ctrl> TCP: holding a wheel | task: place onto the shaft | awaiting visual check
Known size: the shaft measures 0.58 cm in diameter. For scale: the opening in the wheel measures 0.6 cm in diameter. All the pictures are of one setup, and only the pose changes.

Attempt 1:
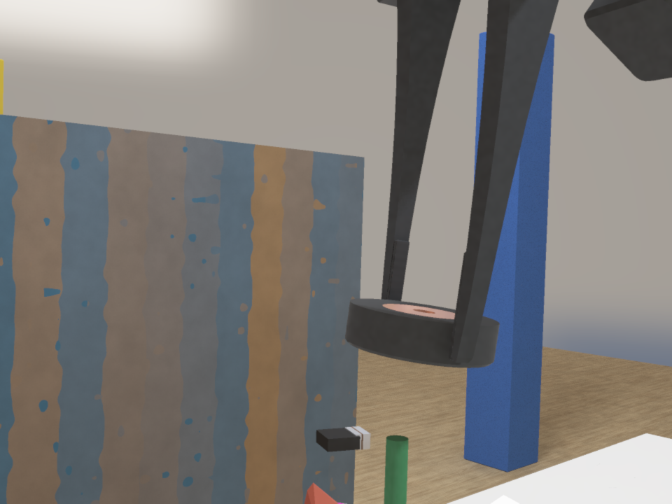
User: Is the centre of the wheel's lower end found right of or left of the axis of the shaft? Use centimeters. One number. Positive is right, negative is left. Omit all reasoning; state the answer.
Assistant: 0.47
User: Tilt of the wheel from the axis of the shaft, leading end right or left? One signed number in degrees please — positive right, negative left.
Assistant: -6.2
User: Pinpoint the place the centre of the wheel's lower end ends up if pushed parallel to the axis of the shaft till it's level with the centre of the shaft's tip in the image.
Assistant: [415, 436]

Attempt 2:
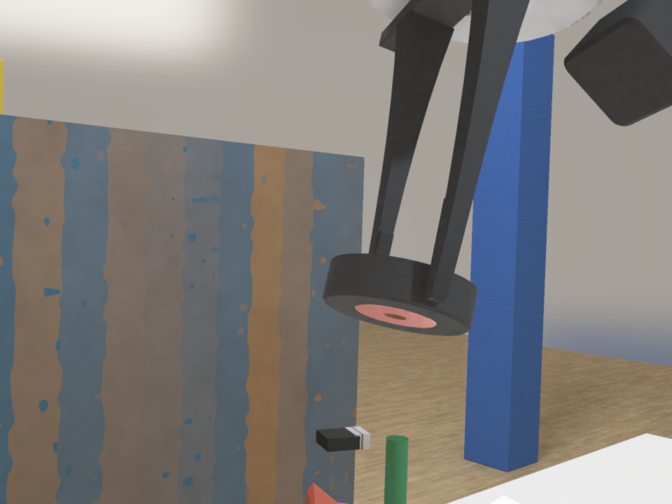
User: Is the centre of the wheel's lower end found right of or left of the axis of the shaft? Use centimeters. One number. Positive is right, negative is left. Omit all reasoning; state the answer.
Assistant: -0.16
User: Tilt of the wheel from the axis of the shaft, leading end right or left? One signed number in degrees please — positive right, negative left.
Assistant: -9.6
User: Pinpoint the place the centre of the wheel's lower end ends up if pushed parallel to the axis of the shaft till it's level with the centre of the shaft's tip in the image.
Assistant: [391, 438]

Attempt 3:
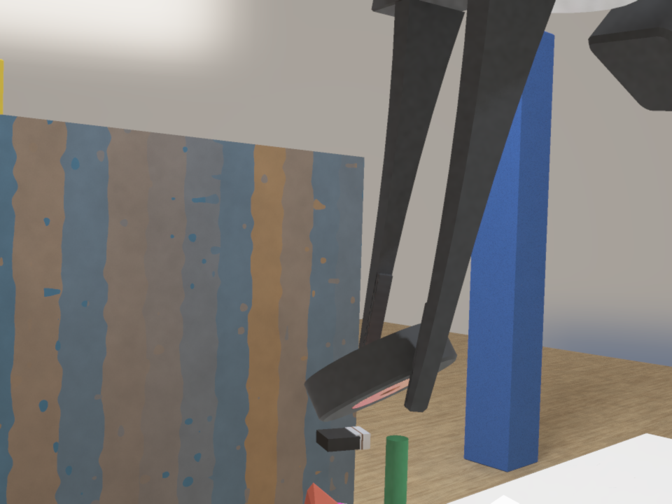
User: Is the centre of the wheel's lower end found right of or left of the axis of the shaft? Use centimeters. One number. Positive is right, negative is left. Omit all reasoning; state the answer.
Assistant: -0.23
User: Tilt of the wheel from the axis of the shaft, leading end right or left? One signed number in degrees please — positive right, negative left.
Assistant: 27.4
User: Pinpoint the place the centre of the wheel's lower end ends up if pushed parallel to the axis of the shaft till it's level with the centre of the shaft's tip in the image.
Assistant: [388, 439]

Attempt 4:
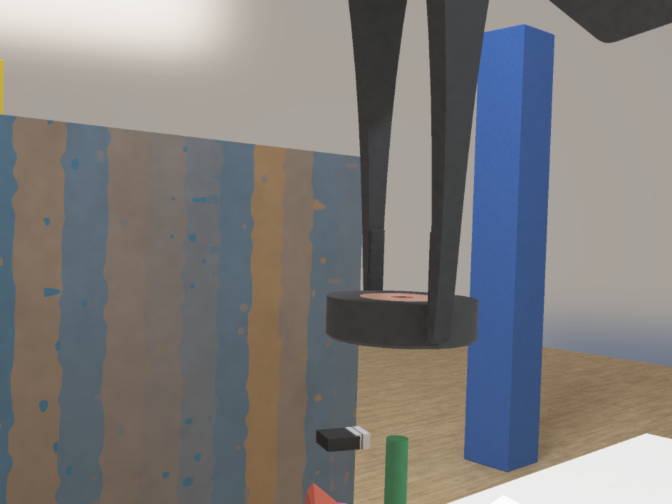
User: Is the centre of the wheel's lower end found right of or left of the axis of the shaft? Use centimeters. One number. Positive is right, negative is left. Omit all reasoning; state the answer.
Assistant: 0.00
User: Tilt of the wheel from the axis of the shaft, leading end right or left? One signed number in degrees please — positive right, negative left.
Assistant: 0.0
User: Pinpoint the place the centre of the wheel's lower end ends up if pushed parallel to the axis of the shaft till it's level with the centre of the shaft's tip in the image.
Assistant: [397, 438]

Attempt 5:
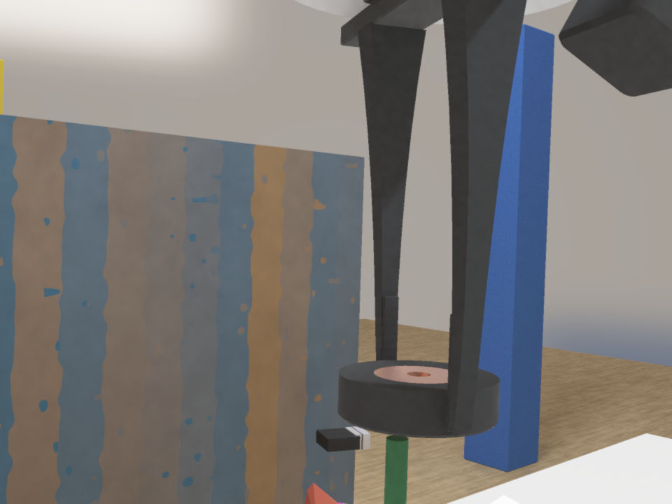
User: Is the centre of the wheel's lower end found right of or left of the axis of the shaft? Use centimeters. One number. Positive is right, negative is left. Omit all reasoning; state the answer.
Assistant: 0.47
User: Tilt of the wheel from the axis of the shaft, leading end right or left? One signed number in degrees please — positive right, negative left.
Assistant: 0.0
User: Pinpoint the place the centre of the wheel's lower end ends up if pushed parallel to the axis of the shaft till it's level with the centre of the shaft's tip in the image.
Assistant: [415, 451]

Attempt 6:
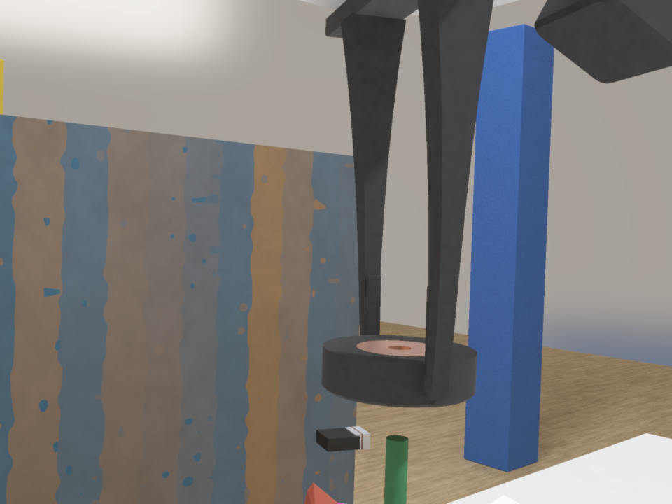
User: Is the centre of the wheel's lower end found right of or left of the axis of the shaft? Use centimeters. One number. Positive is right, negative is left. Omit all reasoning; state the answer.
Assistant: -0.03
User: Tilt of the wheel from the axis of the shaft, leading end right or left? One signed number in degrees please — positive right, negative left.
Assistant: -0.7
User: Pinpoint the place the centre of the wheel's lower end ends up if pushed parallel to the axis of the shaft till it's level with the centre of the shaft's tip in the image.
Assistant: [395, 442]
